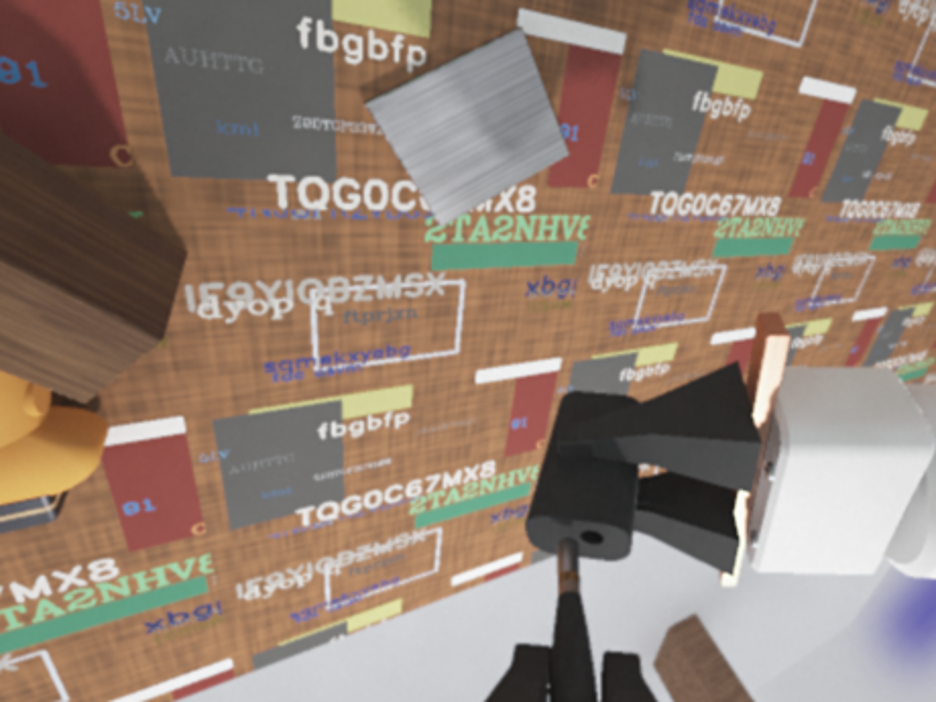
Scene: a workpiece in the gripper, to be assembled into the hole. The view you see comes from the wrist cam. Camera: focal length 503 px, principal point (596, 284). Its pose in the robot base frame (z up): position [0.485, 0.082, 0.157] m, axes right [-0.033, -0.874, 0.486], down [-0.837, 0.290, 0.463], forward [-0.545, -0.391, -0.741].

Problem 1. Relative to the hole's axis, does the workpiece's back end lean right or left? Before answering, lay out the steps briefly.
Leading end at (567, 544)
30 mm back along its center line: (571, 661)
If it were straight, that would be at (541, 670)
The difference has a component of 28.4 px right
At about 4.39 px/mm, that's 28.4 / 4.39 = 6.5 mm
Its back end leans asin(6.5 / 30) = 13° that way, so its leading end points left
Answer: right
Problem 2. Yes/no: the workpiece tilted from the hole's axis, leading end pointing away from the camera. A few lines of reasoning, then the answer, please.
If it were straight, the workpiece would be seen about 62° from end-on
It's seen about 52° from end-on
Its back end leans 62 - 52 = 10° towards the camera, so its leading end points away from the camera
Answer: yes
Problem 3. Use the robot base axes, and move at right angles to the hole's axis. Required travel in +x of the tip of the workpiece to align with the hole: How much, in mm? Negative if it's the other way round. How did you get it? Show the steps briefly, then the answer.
Move right ≈ 6.4 mm, along [-0.15, -0.78, 0.61]
Move away from the camera ≈ 0.6 mm, along [-0.99, 0.12, -0.09]
x: 6.4 × -0.15 + 0.6 × -0.99 = -1.6 mm
Answer: -1.6
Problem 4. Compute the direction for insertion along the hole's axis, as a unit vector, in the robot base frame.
[0.00, -0.61, -0.79]
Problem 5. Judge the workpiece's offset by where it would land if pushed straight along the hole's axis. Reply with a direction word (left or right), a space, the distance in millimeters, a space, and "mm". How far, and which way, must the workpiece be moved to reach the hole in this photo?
right 6.4 mm
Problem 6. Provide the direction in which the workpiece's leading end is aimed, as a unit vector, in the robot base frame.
[-0.14, -0.40, -0.90]
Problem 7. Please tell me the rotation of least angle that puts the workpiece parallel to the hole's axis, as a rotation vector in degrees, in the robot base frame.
[-14, -7, 5]
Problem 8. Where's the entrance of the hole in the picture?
(592, 537)
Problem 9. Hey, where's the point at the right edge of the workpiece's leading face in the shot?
(578, 544)
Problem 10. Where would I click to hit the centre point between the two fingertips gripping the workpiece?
(576, 664)
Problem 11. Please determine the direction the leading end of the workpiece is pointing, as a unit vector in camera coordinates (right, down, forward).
[-0.08, -0.41, 0.91]
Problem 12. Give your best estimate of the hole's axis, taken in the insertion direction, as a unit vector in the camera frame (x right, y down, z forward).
[0.15, -0.54, 0.83]
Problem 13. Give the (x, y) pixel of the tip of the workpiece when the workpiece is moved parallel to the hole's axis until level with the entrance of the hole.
(570, 531)
